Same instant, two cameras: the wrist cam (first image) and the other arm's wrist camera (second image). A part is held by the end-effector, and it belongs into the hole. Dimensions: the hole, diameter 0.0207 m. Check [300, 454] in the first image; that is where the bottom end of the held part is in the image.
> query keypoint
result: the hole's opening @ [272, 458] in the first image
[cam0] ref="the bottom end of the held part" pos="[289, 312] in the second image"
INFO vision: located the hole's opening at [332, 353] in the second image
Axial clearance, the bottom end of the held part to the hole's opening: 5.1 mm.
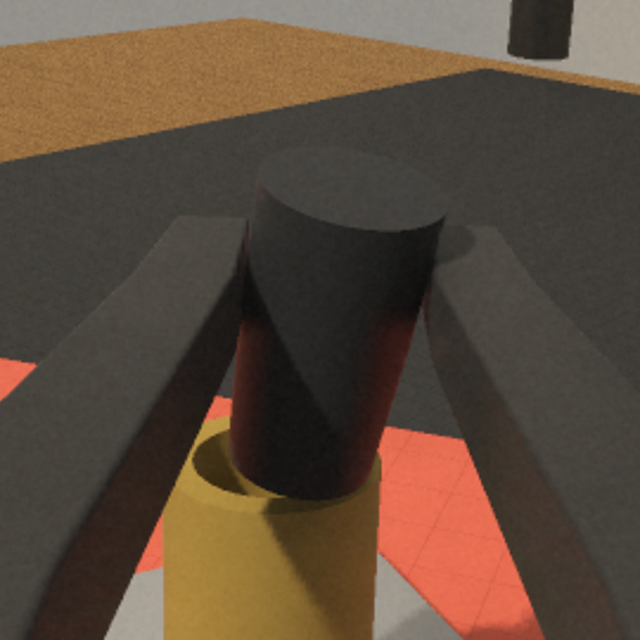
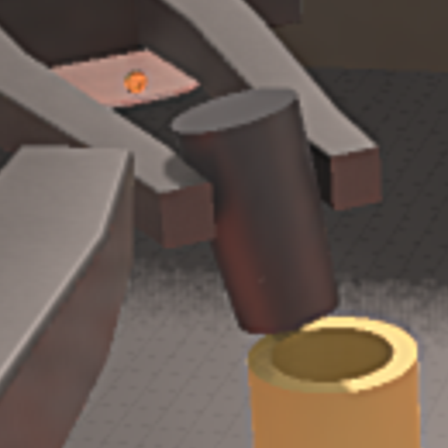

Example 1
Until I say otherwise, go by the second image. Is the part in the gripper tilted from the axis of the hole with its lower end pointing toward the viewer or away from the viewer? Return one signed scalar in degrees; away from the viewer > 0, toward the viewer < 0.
-5
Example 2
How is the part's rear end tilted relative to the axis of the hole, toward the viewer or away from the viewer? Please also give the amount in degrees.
Away, 5 deg
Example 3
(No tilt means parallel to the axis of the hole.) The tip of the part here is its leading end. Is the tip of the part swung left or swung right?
It's swung right.
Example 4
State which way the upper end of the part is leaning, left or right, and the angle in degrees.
Left, 11 degrees
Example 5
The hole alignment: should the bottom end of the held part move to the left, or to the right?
Right
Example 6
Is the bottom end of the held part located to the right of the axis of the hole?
No
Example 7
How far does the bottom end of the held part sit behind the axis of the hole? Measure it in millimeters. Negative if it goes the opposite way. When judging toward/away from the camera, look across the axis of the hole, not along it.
6
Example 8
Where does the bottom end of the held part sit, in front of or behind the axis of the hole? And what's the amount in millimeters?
Behind, 6 mm
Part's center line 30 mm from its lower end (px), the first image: [343, 236]
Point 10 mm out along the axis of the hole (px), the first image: [273, 388]
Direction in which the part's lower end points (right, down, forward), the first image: [-0.17, 0.88, 0.45]
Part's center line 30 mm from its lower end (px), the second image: [244, 145]
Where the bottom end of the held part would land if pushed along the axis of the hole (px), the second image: [291, 339]
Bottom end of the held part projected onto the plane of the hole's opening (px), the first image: [299, 491]
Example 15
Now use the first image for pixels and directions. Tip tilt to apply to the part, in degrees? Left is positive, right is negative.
-8°
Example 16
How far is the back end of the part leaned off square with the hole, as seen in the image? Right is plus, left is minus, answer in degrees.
8°
